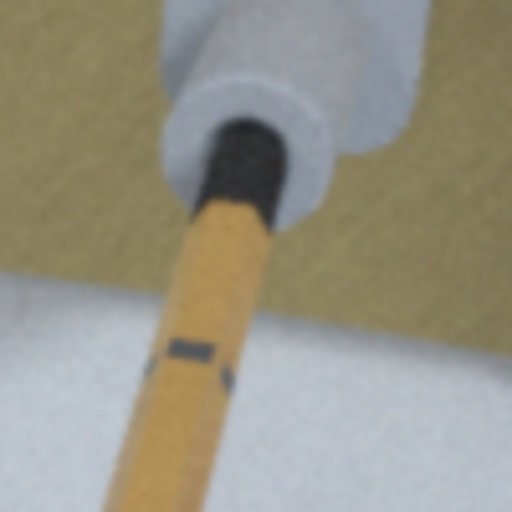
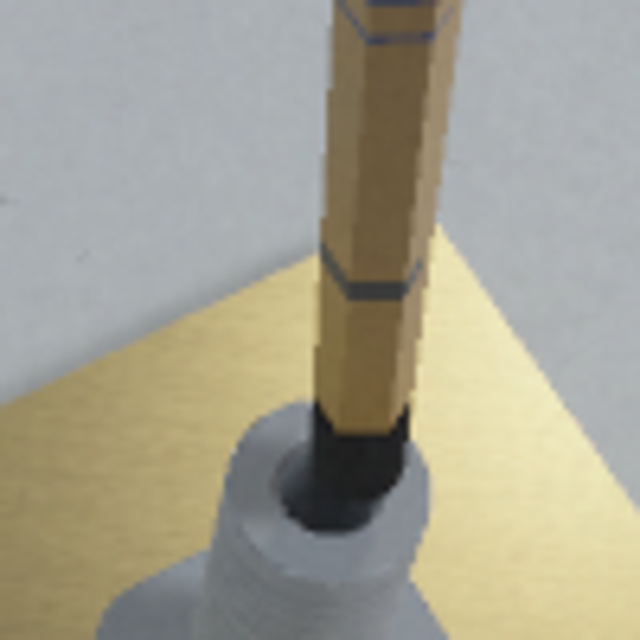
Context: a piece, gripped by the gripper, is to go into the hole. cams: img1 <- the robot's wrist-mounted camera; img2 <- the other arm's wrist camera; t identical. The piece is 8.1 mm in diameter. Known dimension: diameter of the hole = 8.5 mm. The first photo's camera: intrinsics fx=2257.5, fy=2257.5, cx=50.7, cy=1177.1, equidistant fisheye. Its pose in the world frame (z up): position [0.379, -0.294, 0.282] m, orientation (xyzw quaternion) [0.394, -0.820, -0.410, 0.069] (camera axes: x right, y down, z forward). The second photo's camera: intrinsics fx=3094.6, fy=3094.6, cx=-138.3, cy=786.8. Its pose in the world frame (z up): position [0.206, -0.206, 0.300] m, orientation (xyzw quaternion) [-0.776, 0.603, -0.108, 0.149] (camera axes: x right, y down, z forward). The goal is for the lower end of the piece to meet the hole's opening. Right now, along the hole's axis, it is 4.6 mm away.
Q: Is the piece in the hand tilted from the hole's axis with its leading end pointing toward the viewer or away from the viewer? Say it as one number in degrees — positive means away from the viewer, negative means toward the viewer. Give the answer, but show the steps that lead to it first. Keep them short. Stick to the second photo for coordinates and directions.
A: If it were straight, the piece would be seen about 28° from end-on
It's seen about 23° from end-on
Its tail end leans 28 - 23 = 5° toward the viewer, so its leading end points away from the viewer
So: 5
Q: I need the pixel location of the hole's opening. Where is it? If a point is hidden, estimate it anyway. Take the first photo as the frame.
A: [246, 157]
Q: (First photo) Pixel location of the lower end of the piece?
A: [249, 161]
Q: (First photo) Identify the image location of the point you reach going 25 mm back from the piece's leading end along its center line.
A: [214, 288]
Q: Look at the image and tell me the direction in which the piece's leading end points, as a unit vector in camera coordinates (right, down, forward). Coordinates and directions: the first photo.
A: [0.20, -0.81, 0.55]
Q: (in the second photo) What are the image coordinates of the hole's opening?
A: [329, 487]
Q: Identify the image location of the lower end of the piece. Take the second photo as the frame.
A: [357, 463]
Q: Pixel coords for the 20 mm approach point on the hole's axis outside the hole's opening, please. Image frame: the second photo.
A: [361, 375]
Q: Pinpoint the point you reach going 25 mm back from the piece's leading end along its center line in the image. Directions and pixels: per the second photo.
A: [367, 339]
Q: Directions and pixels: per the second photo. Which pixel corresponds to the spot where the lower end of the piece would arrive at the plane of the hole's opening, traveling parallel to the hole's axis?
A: [349, 488]
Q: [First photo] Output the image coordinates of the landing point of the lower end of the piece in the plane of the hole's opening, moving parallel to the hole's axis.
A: [256, 145]
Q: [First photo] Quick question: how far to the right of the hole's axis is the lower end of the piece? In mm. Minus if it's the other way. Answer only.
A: 0.5
